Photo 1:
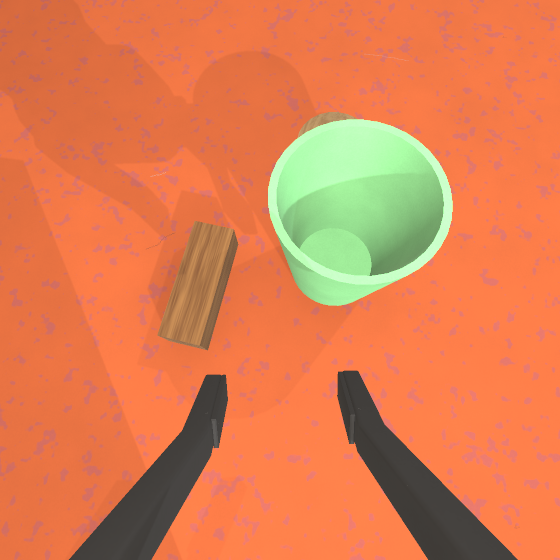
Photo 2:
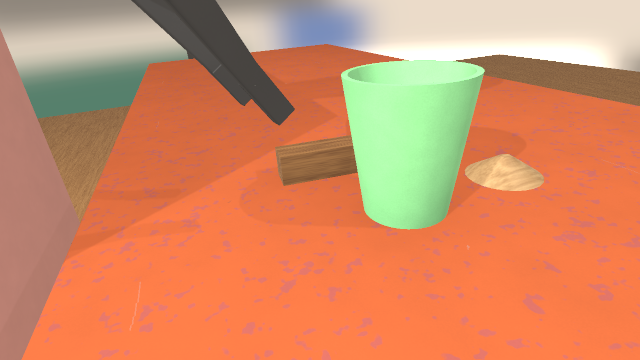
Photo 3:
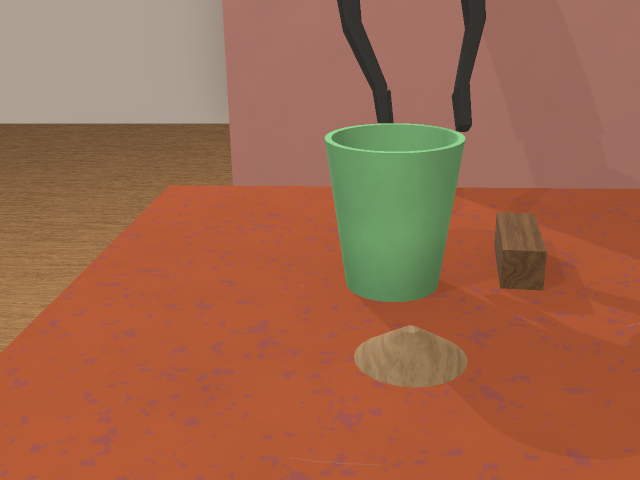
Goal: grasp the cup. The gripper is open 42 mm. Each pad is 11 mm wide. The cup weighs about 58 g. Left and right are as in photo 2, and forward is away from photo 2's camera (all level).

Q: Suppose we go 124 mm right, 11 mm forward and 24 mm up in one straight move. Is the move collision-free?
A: No
